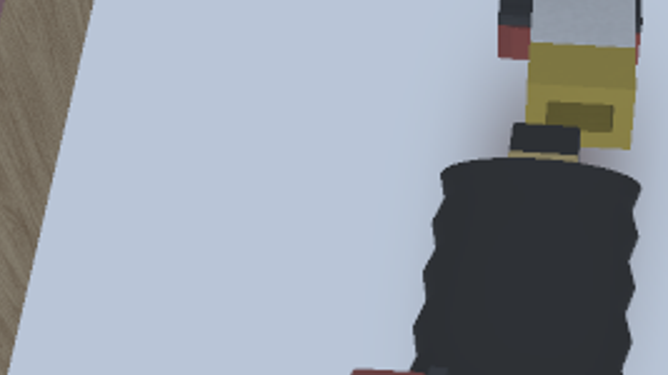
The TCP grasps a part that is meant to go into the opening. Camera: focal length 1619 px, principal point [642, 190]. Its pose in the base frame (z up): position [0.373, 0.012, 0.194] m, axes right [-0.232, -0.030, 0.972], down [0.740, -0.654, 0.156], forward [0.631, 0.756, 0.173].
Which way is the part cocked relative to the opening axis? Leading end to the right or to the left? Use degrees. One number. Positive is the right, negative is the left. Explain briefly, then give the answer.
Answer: Leading end at [546, 136]
20 mm back along its center line: [526, 301]
If it were straight, that would be at [537, 286]
The difference has a component of 10.9 px to the left
At about 11.99 px/mm, that's 10.9 / 11.99 = 0.9 mm
Its tail end leans asin(0.9 / 20) = 3° that way, so its leading end points to the right
Final answer: +3
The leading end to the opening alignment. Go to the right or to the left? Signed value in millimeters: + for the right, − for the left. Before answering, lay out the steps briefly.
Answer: Leading end at [546, 136], opening at [579, 117]
Gap along the axis ≈ 7.8 mm
Pushed straight in, it lands at [549, 85]
Its miss has a component of 31.3 px to the left
Scale that way ≈ 10.32 px/mm
Offset = 31.3 / 10.32 = 3.0 mm
Final answer: +3.0
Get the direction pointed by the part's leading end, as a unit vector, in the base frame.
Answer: [-0.10, 0.99, 0.05]
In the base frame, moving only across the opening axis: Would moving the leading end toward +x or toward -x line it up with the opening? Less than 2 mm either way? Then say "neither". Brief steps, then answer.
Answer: Move to the right ≈ 3.0 mm, along [-0.17, -0.02, 0.99]
Move away from the viewer ≈ 3.7 mm, along [0.99, 0.00, 0.17]
x: 3.0 × -0.17 + 3.7 × 0.99 = 3.2 mm
Final answer: +x
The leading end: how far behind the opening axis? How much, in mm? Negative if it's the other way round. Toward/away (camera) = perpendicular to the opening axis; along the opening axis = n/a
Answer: -3.7
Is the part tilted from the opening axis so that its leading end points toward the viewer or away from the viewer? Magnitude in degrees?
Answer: Toward, 6°
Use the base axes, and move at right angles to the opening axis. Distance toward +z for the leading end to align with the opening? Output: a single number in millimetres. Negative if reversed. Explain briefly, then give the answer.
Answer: Move to the right ≈ 3.0 mm, along [-0.17, -0.02, 0.99]
Move away from the viewer ≈ 3.7 mm, along [0.99, 0.00, 0.17]
z: 3.0 × 0.99 + 3.7 × 0.17 = 3.6 mm
Final answer: +3.6
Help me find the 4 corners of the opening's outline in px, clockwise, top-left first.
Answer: [546, 101], [614, 104], [611, 133], [545, 129]
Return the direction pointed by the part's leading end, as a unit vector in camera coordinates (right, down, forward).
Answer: [0.04, -0.72, 0.69]
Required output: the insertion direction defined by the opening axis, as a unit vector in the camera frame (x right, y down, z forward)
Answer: [-0.01, -0.65, 0.76]
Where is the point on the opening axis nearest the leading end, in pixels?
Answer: [577, 168]
